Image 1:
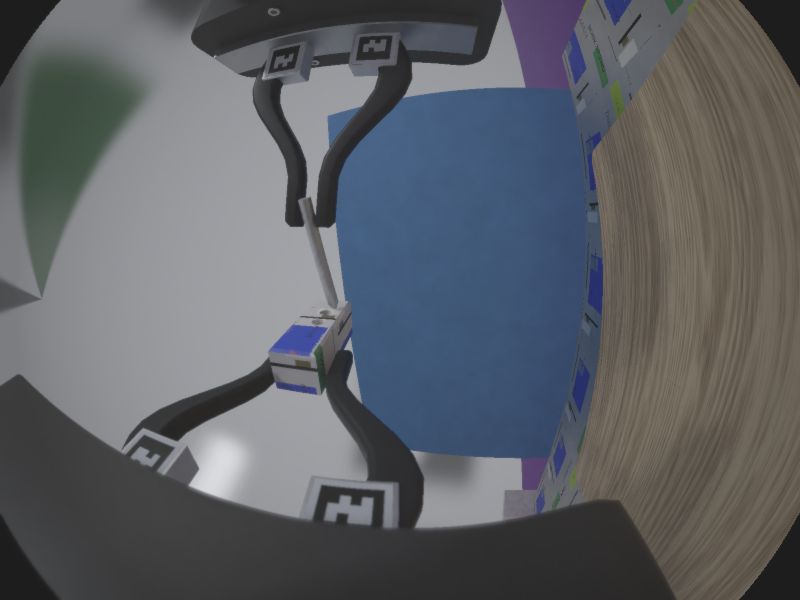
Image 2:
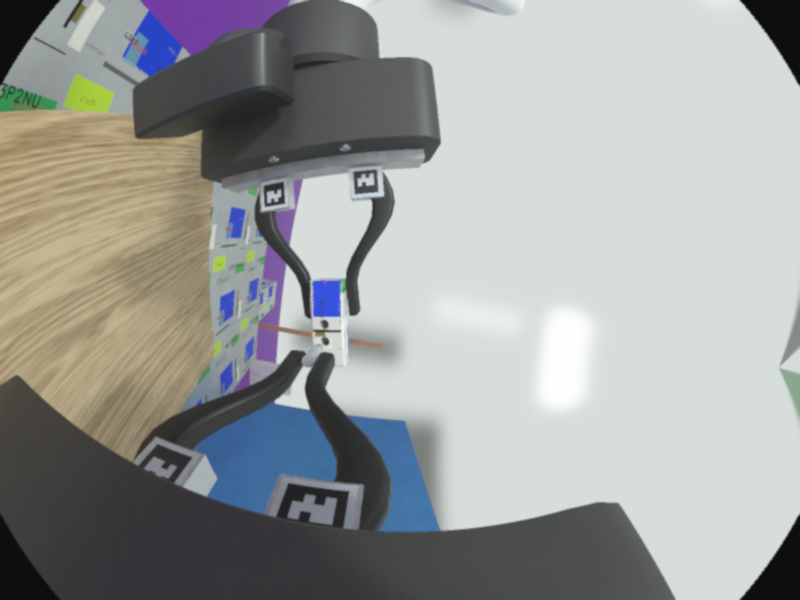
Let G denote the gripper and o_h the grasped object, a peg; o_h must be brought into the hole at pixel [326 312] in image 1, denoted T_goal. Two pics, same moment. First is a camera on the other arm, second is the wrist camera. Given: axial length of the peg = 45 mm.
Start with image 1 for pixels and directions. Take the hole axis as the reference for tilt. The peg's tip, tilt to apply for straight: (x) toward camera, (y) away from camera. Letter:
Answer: x
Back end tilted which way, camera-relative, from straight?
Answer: Toward the camera.
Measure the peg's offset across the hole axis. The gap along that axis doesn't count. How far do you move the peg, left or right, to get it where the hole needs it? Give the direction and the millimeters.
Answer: 3.7 mm left
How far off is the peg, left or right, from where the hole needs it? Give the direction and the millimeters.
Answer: 3.7 mm right
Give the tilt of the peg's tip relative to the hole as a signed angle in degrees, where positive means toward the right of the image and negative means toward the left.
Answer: +12°
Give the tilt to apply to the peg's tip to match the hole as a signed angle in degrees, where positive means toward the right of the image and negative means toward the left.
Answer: -12°
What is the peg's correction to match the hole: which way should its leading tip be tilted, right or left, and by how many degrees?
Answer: Left, 12 degrees
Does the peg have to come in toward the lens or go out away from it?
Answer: in
